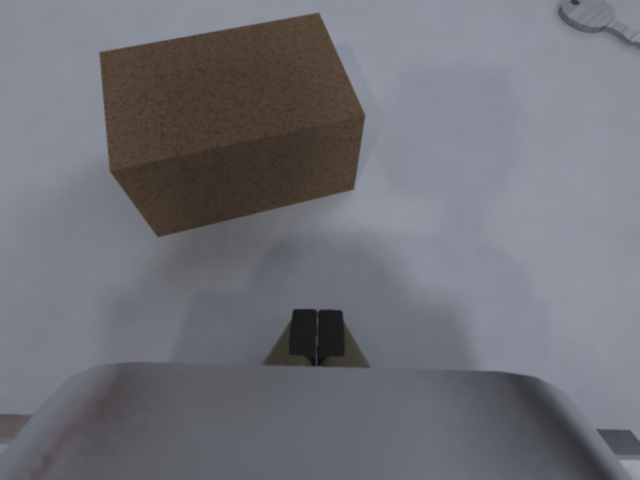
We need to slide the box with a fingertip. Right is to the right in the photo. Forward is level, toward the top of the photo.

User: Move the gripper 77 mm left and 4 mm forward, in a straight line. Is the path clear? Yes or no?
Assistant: Yes

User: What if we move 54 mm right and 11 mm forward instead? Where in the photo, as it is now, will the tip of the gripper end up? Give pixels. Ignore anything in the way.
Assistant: [502, 287]
